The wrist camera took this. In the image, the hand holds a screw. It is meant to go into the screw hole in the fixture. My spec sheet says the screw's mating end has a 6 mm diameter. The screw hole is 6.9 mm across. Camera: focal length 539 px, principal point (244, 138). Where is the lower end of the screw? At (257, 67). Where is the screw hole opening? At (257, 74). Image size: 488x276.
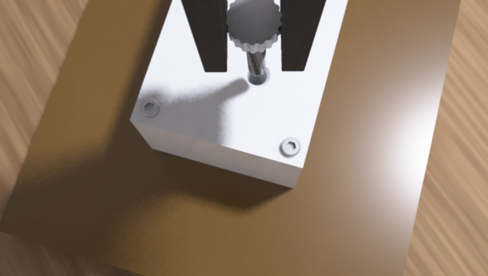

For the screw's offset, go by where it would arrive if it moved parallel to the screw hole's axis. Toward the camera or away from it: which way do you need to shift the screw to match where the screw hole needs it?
Away
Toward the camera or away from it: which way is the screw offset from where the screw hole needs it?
Toward
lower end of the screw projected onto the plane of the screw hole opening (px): (257, 78)
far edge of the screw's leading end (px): (257, 59)
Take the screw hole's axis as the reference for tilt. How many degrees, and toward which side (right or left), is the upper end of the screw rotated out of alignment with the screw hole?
1.7° to the left
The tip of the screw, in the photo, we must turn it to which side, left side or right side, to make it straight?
left
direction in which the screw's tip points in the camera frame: [0.05, 0.19, 0.98]
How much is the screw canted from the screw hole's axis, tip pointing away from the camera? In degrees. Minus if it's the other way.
3.6
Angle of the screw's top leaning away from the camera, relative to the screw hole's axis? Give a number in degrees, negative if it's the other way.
-3.6
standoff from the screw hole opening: 10.1 mm
